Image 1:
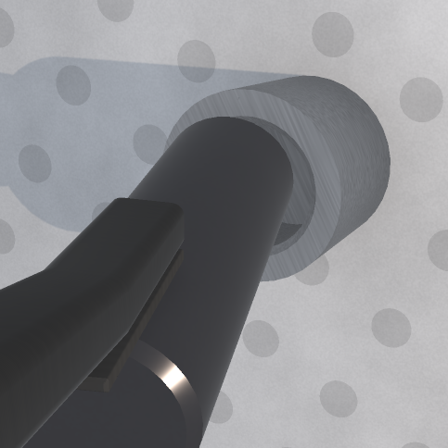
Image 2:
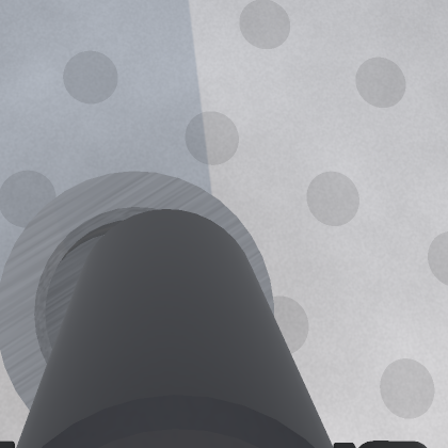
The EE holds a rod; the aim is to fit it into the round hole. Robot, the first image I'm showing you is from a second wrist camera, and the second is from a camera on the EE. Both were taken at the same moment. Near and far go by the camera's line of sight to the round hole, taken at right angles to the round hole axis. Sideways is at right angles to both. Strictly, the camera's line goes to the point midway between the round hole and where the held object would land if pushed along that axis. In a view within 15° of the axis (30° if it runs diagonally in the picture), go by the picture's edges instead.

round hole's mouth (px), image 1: [248, 188]
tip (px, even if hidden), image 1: [231, 174]
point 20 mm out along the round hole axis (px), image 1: [209, 205]
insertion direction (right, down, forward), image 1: [0.26, -0.23, 0.94]
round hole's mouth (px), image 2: [138, 310]
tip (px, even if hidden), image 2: [166, 296]
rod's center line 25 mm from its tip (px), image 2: [168, 337]
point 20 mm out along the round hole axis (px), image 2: [153, 306]
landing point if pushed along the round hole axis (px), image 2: [161, 298]
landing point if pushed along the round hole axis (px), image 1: [242, 170]

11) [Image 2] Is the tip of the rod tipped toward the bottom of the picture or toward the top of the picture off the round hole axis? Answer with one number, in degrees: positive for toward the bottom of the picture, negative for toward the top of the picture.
-16

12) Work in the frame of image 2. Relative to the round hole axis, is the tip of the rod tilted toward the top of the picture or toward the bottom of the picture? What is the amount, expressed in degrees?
16 deg up

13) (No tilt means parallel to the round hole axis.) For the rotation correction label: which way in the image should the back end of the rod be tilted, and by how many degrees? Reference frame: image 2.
Right, 8°

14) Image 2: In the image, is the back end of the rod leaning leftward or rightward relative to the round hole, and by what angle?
Leftward, 8°

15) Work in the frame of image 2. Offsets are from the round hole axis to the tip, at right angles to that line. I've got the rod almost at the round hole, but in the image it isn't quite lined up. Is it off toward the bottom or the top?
top

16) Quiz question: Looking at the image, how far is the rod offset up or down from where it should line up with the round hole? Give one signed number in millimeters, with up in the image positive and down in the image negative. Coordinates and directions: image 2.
+2.2 mm

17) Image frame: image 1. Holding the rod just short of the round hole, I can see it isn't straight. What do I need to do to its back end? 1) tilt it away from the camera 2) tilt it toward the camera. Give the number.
1
